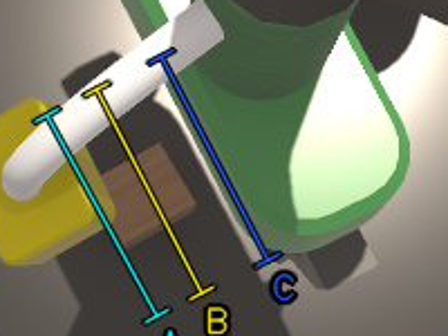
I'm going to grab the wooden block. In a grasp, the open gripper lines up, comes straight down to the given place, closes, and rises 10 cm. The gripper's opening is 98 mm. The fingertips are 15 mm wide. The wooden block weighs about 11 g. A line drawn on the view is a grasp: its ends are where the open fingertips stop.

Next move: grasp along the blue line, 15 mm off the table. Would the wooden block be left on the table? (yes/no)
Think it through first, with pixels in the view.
Open fingertips: [161, 56] and [267, 260]
Way in: clear.
Between the pads: nothing. They close 9 mm to the side of it.
Answer: yes
